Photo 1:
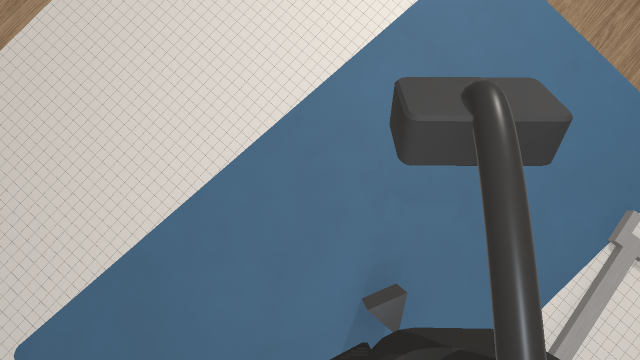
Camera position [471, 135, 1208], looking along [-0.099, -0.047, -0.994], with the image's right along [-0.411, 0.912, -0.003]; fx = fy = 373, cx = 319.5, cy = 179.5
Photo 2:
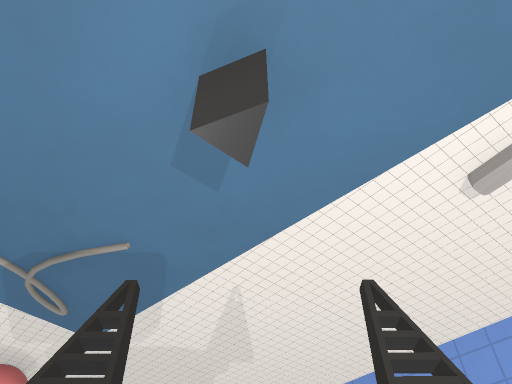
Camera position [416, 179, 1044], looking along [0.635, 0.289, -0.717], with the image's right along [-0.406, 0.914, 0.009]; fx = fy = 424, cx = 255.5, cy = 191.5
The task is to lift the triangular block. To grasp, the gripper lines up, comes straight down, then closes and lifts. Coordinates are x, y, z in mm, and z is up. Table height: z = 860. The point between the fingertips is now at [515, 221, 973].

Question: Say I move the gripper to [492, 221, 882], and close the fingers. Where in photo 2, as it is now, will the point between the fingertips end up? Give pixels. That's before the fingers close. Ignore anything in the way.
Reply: [272, 67]

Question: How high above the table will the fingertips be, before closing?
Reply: 22 mm

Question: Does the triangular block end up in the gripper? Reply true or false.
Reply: false
